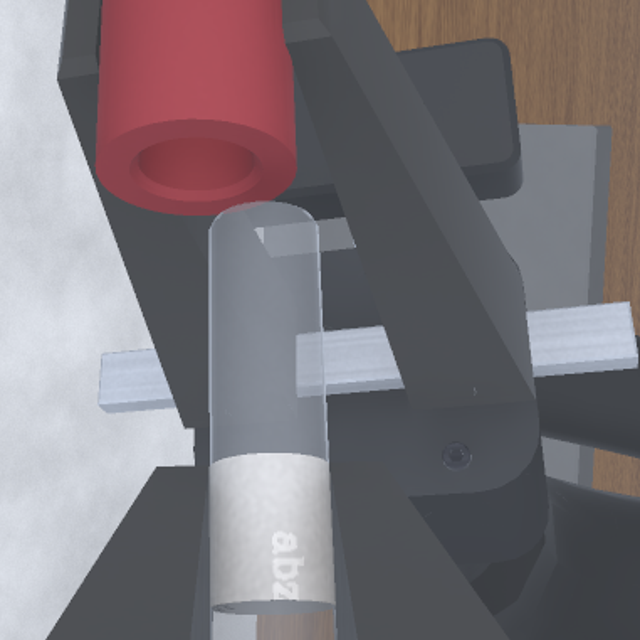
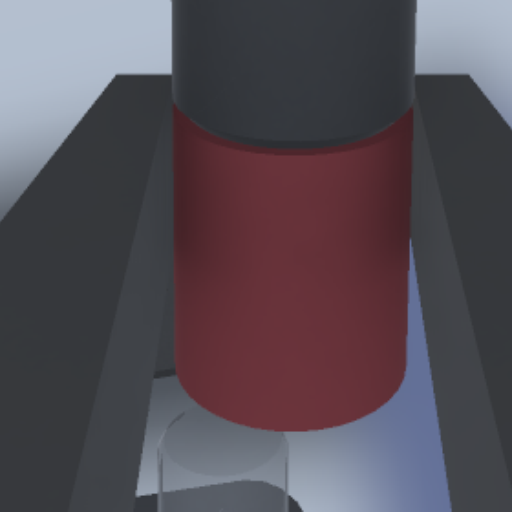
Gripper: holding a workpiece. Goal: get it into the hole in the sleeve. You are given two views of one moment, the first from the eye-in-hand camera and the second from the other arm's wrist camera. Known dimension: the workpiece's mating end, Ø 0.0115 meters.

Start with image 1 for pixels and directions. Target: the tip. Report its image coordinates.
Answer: (263, 223)
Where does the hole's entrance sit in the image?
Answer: (196, 171)
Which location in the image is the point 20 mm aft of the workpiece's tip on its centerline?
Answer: (267, 408)
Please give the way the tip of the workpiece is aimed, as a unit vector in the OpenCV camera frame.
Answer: [-0.02, -0.92, 0.40]
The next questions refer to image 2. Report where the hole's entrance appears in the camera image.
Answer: (290, 358)
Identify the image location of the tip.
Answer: (223, 437)
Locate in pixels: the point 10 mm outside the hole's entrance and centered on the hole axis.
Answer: (289, 456)
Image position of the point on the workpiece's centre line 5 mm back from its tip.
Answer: (223, 488)
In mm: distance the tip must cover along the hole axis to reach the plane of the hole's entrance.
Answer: 5 mm
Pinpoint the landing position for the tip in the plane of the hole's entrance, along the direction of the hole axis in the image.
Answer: (222, 390)
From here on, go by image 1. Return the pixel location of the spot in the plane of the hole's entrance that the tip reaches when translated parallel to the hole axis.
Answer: (262, 184)
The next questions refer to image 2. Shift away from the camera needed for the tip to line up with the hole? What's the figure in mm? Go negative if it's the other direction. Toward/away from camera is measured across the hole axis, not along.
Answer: 5
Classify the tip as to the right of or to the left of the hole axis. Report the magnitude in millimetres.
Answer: 6 mm left
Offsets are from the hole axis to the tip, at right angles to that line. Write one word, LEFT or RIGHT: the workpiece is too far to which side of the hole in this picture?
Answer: LEFT
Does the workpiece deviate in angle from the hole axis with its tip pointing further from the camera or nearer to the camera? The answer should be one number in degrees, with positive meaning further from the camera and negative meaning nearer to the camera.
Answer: 0.6
